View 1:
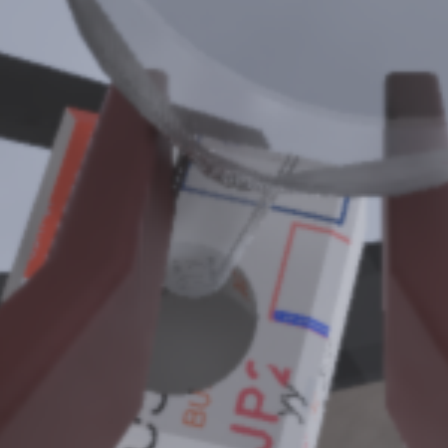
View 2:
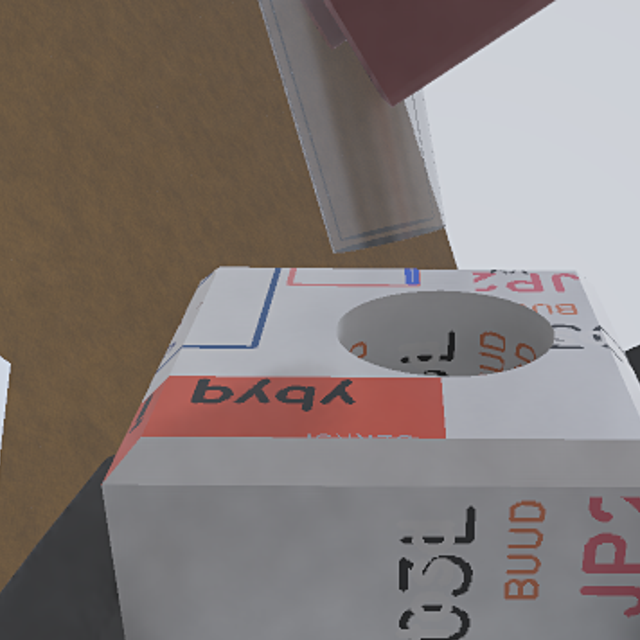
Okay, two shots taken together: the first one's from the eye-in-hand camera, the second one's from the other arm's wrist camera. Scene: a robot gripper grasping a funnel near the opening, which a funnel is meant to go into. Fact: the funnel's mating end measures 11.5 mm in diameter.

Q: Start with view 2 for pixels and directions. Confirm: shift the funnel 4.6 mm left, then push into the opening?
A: Not yet. That move goes the wrong way. Swing the funnel's tail end 14° right and 14° towards the camera, pivoting on its tip. Shift the funnel 4.6 mm right. Then push it straight in.
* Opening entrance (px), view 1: x=178, y=316
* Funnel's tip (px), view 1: x=189, y=259
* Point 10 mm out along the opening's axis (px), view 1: x=169, y=289
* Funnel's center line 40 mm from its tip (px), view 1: x=284, y=48
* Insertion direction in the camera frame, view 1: [-0.03, 0.44, 0.90]
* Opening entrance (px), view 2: x=445, y=329
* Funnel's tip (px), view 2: x=389, y=239
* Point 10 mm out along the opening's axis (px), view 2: x=448, y=210
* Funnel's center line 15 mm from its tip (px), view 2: x=343, y=42
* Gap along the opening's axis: 7.4 mm
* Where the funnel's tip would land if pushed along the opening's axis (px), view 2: x=389, y=325
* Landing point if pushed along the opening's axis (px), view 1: x=195, y=280
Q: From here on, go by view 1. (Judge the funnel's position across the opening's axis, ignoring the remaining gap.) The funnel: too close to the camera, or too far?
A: Too far
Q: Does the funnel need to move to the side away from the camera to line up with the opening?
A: No
